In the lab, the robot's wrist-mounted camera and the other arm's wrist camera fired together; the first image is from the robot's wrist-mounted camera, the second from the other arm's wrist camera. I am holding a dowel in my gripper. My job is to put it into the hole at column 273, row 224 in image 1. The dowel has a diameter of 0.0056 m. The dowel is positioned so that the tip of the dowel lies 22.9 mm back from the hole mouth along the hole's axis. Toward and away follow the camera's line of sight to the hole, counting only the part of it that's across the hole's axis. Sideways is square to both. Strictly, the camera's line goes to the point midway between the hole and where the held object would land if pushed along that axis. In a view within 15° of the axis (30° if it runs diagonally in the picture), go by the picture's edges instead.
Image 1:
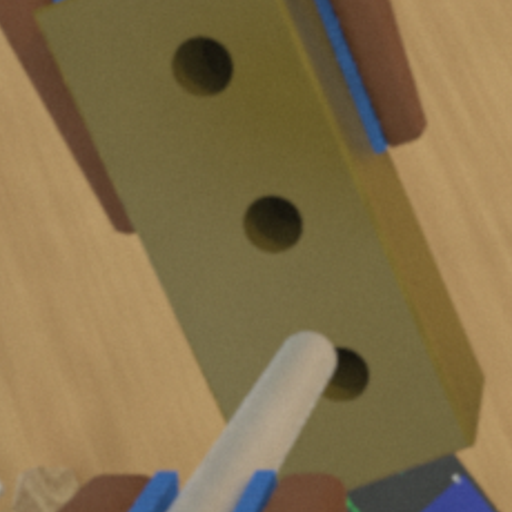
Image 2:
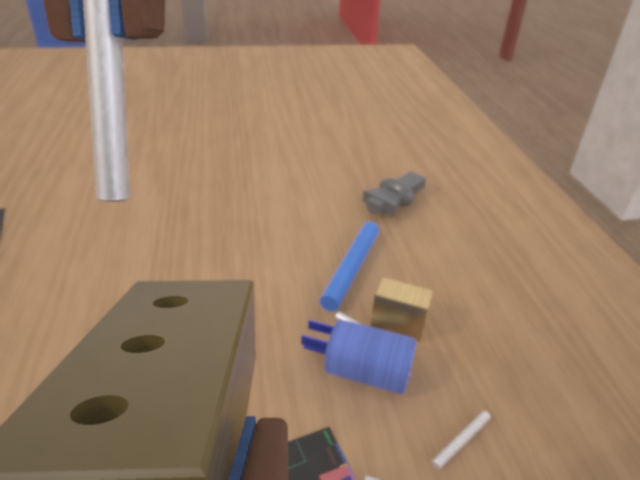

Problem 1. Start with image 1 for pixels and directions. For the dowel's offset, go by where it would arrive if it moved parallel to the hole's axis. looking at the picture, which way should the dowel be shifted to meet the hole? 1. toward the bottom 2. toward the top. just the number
2
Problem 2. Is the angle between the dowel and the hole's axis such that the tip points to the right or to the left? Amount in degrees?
right, 2 degrees
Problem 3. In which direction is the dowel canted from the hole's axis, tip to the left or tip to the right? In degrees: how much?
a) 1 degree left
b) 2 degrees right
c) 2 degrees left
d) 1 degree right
b
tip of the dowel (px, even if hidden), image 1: [309, 356]
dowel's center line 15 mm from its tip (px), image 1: [265, 425]
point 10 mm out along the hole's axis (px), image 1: [250, 251]
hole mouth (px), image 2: [143, 343]
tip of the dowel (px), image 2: [113, 199]
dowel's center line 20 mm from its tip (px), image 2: [106, 80]
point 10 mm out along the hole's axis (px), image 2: [138, 287]
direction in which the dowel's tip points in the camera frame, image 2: [-0.04, 0.97, 0.25]
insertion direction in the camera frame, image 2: [0.00, 0.97, 0.23]
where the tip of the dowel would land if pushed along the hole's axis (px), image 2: [124, 322]
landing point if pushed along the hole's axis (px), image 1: [350, 278]
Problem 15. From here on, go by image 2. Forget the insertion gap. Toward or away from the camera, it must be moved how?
Toward the camera
